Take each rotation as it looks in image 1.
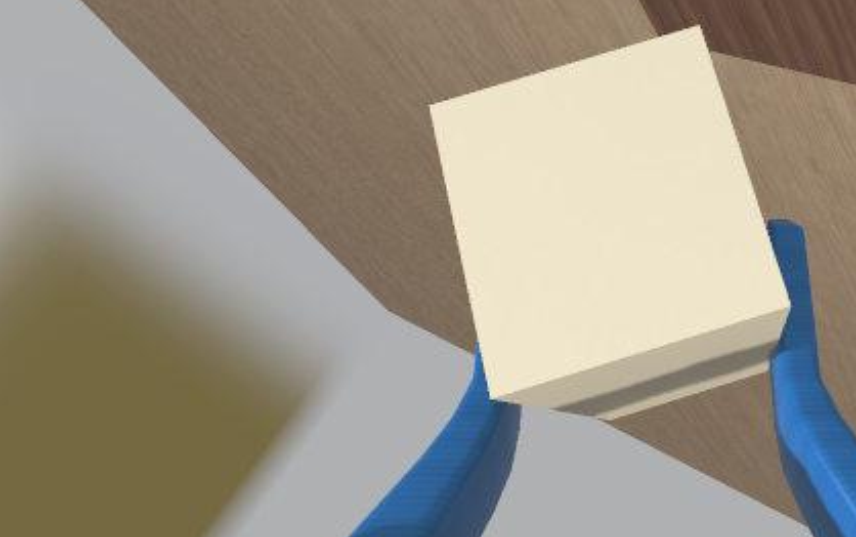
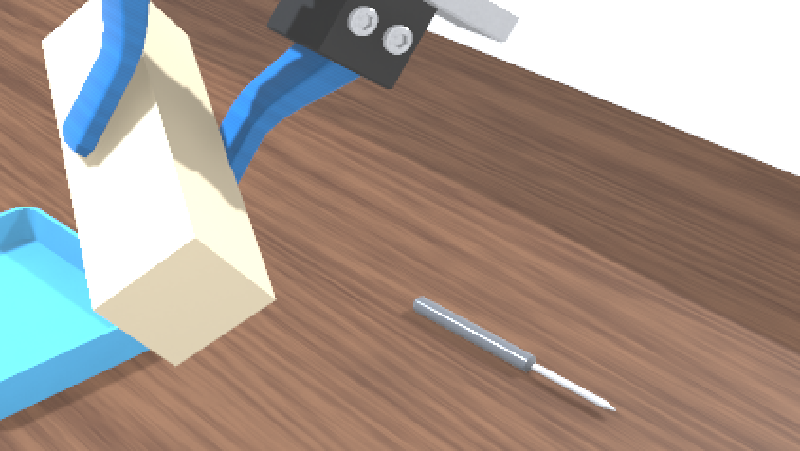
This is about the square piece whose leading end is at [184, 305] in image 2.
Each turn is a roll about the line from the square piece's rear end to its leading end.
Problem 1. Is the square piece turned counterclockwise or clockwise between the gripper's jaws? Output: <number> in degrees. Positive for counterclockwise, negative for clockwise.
16
